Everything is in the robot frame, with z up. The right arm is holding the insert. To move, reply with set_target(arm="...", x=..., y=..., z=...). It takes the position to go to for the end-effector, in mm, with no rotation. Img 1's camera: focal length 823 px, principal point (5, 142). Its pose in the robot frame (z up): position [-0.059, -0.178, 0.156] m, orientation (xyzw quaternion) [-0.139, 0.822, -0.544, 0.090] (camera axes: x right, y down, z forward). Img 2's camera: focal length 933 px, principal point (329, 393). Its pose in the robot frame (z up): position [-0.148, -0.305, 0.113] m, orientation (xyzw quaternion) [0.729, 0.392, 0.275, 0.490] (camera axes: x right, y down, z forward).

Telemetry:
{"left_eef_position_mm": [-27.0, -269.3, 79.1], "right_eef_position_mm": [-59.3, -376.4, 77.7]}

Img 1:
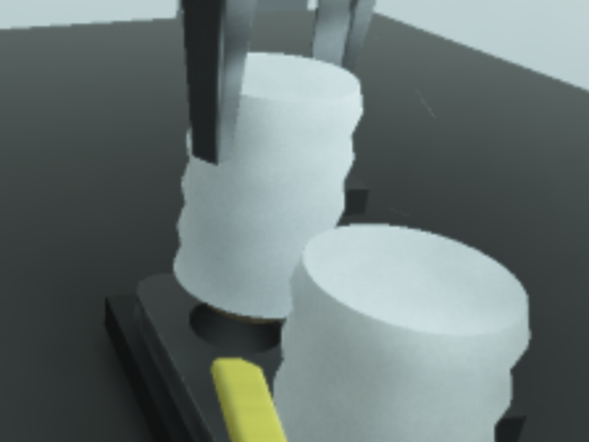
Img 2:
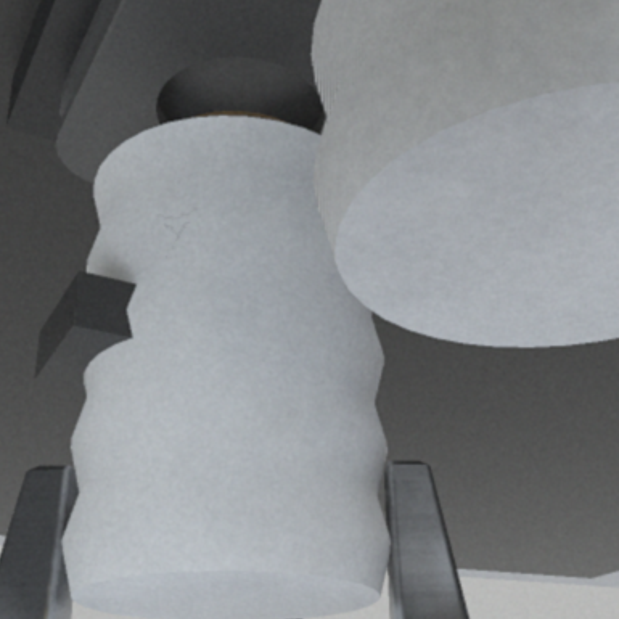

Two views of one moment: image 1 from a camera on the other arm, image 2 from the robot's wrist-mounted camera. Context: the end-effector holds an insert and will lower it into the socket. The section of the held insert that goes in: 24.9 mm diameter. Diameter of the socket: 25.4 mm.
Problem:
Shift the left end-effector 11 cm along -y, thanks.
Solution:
set_target(arm="left", x=-27.0, y=-379.3, z=79.1)
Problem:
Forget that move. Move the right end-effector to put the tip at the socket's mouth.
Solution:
set_target(arm="right", x=-57.5, y=-377.6, z=67.5)
